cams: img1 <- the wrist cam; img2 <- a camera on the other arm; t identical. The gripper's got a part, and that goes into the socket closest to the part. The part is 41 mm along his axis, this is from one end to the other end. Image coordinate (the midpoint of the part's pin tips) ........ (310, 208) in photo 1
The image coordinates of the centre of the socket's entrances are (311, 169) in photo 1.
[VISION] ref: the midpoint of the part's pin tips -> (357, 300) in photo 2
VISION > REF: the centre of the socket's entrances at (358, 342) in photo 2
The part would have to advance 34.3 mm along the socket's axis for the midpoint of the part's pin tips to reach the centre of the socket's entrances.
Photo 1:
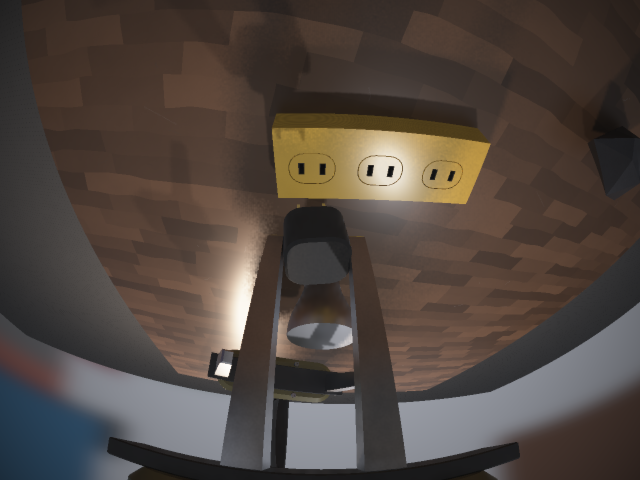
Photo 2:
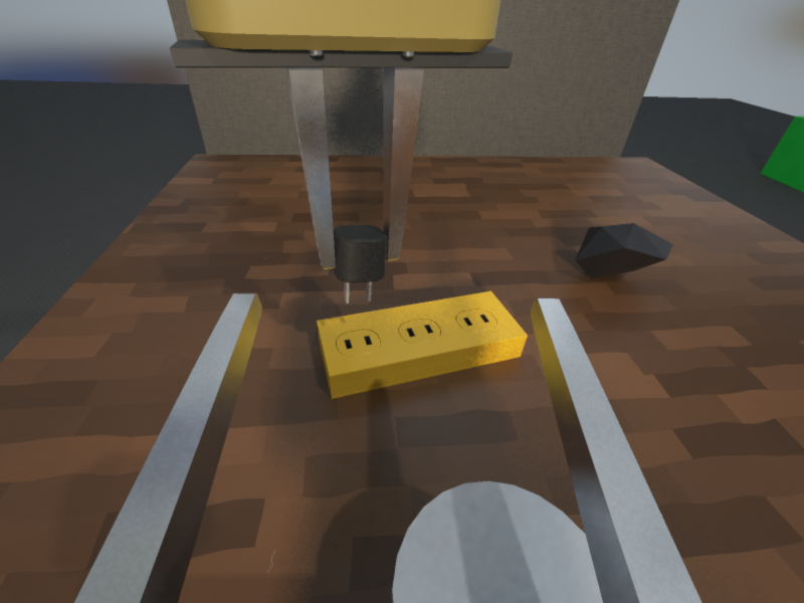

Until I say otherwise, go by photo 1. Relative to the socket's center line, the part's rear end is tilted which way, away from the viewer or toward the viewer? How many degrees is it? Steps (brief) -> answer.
Tip at (310, 208)
30 mm back along its center line: (315, 247)
If it were straight, that would be at (309, 254)
The difference has a component of 7.0 px toward the viewer
At about 1.46 px/mm, that's 7.0 / 1.46 = 4.8 mm
Its rear end leans asin(4.8 / 30) = 9° that way, so its tip points away from the viewer
Final answer: 9 degrees toward

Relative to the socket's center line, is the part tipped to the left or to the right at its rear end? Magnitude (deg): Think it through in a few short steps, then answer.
Tip at (310, 208)
30 mm back along its center line: (315, 247)
If it were straight, that would be at (309, 254)
The difference has a component of 6.4 px to the right
At about 2.3 px/mm, that's 6.4 / 2.3 = 2.8 mm
Its rear end leans asin(2.8 / 30) = 5° that way, so its tip points to the left
Final answer: 5 degrees right

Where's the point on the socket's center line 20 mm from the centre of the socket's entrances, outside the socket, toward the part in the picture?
(311, 189)

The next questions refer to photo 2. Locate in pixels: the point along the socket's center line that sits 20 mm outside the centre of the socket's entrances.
(357, 318)

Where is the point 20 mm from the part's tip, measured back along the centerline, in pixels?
(358, 268)

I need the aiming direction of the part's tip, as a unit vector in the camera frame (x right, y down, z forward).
[-0.09, 0.88, 0.46]

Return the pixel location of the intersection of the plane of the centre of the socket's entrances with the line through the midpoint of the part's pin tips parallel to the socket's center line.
(358, 343)

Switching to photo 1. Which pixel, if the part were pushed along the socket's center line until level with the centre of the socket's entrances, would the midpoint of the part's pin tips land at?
(312, 170)
